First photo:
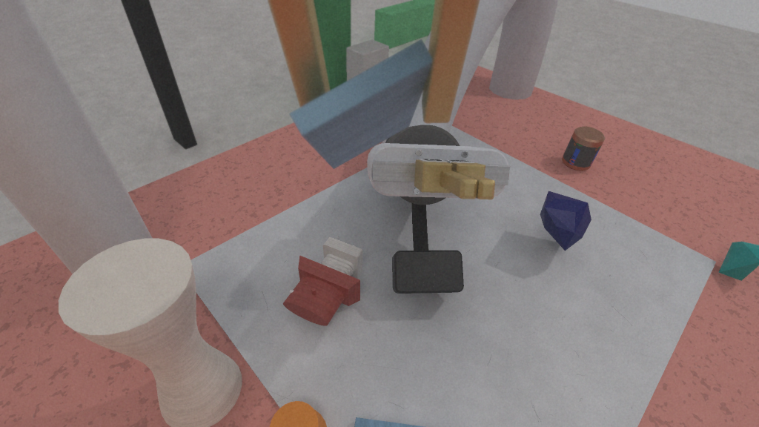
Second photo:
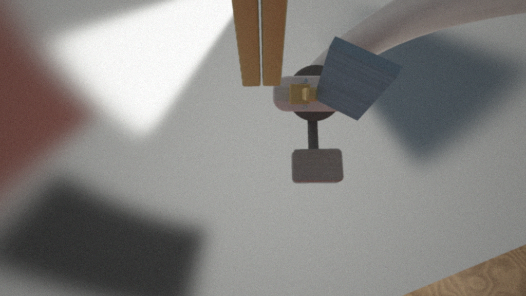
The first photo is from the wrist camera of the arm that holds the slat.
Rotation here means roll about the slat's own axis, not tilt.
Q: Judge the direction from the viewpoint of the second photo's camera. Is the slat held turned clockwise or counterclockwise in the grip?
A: Clockwise

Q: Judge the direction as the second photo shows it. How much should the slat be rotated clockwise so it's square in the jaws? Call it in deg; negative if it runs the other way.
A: -28

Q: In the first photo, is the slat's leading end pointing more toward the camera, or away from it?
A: Away

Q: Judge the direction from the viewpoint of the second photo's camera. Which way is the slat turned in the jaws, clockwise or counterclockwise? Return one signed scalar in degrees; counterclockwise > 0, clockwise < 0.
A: -28

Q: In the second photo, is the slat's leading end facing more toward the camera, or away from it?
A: Toward

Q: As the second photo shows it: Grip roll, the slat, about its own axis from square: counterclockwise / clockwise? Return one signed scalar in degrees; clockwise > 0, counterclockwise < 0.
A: 28
